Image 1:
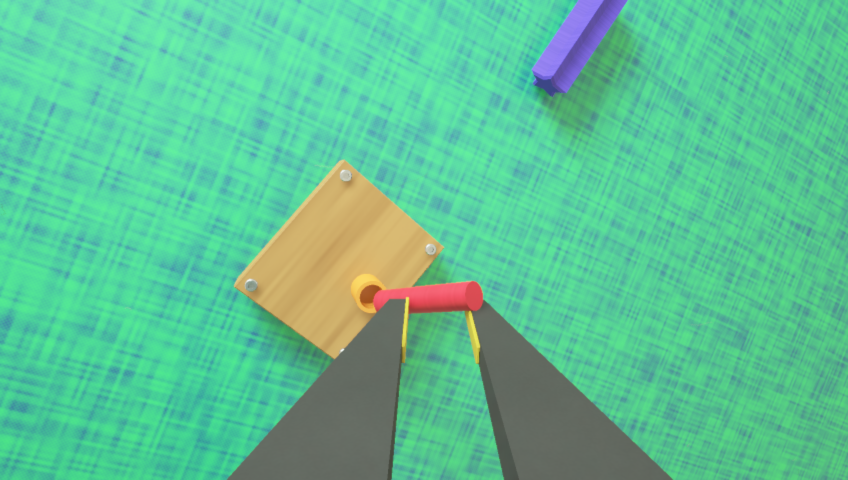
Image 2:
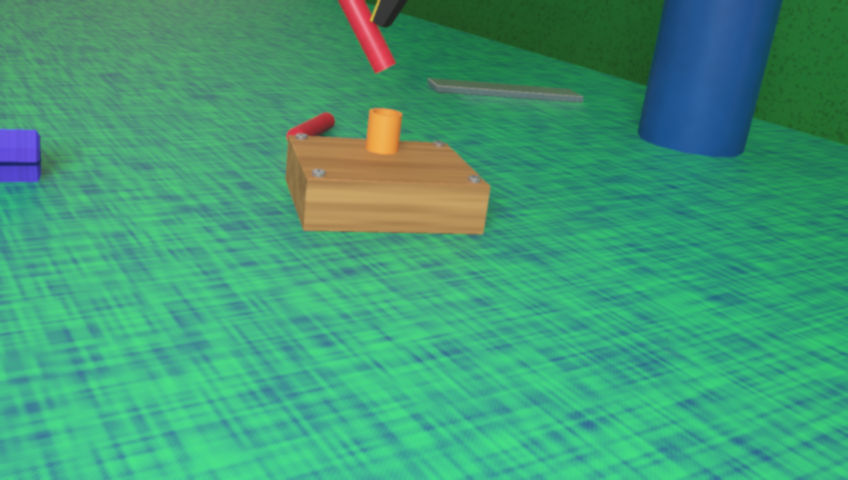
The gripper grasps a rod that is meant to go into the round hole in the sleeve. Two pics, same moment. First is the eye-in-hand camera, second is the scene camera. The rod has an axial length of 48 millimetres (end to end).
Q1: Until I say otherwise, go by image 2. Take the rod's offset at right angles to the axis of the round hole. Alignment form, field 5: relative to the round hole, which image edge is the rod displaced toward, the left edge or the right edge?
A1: Left edge
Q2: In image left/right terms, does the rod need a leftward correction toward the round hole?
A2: No
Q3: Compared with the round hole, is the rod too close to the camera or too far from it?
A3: Too close
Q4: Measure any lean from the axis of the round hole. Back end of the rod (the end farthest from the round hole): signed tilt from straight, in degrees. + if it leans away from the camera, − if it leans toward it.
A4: 9°
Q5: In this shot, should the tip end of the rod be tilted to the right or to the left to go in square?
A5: It should be tilted to the left.
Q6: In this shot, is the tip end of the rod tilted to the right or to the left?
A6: It's tilted to the right.
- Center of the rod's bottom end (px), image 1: (382, 302)
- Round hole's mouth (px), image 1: (372, 296)
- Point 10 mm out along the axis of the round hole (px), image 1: (376, 302)
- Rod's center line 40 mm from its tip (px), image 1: (456, 297)
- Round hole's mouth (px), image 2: (385, 112)
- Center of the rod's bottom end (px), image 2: (385, 68)
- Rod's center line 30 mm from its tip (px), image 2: (353, 5)
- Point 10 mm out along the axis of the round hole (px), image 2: (388, 90)
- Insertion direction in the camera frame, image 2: [-0.12, 0.93, 0.35]
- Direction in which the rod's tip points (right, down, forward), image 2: [0.45, 0.87, 0.21]
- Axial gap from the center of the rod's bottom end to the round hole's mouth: 20 mm
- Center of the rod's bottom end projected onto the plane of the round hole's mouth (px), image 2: (381, 112)
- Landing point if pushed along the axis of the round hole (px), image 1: (374, 292)
